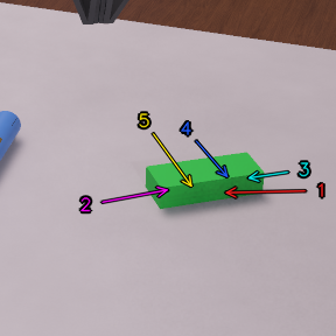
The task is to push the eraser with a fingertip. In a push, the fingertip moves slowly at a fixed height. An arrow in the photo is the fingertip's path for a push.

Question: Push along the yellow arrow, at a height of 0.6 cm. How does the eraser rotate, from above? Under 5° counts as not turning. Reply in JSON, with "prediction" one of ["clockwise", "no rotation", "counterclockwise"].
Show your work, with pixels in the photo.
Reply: The push goes from [153, 133] to [191, 185].
In the photo, it goes mostly down.
The center of mass is at [204, 179].
The push's line passes left of the center of mass.
Pushing down, left of the center of mass, turns it counterclockwise.
Answer: {"prediction": "counterclockwise"}
